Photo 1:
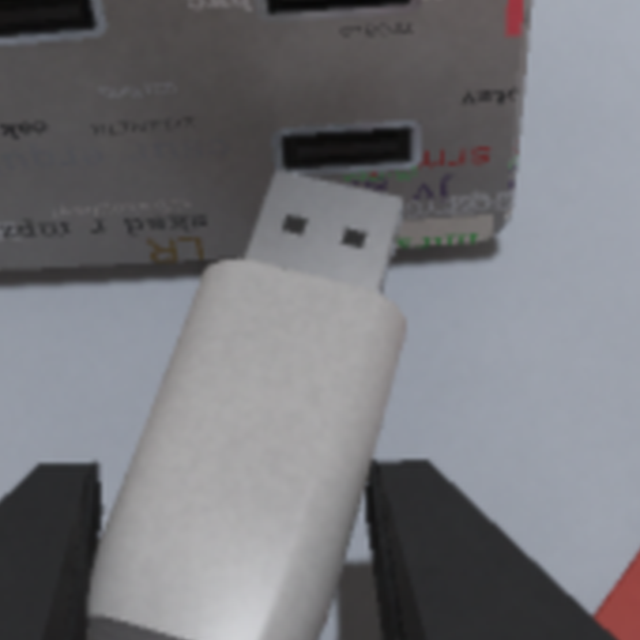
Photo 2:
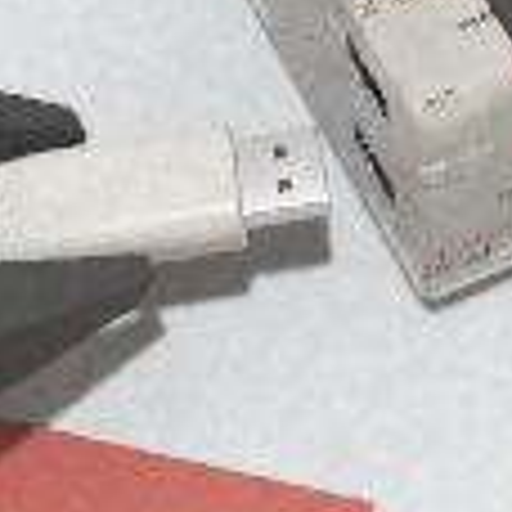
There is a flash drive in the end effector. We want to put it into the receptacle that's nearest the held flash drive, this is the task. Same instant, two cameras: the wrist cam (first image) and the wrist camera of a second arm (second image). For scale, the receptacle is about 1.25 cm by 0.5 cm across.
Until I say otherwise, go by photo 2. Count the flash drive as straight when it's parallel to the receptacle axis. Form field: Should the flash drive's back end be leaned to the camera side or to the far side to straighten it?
The back end should be leaned 11° to the camera side.
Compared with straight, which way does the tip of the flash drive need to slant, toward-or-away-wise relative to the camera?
Away from the camera
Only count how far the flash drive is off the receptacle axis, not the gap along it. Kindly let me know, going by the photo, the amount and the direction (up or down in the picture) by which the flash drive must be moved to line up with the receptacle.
Down, 2 mm
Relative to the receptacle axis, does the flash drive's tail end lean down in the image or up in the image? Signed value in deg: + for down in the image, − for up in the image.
-13
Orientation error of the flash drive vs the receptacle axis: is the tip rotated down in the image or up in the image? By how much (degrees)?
Down, 13°
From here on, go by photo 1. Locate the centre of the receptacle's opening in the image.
(347, 148)
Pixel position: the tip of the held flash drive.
(338, 197)
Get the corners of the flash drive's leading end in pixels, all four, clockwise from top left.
(274, 167), (405, 196), (400, 226), (274, 198)
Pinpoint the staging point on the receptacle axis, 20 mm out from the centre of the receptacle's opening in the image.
(360, 321)
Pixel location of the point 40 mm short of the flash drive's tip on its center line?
(204, 609)
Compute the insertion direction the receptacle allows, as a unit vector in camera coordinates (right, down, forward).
[0.03, -0.73, 0.69]
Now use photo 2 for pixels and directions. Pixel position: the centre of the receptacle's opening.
(373, 161)
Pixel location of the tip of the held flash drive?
(324, 169)
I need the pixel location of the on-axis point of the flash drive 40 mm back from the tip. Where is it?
(32, 218)
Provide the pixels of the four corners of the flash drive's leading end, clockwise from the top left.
(317, 125), (320, 141), (332, 214), (329, 199)
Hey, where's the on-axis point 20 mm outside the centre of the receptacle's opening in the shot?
(240, 215)
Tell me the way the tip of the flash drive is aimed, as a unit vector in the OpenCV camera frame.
[0.98, -0.16, 0.14]
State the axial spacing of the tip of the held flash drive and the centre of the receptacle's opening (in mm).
7 mm
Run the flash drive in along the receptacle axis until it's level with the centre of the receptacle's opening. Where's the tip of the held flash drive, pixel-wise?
(369, 151)
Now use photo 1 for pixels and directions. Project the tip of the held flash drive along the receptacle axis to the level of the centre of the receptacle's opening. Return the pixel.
(334, 142)
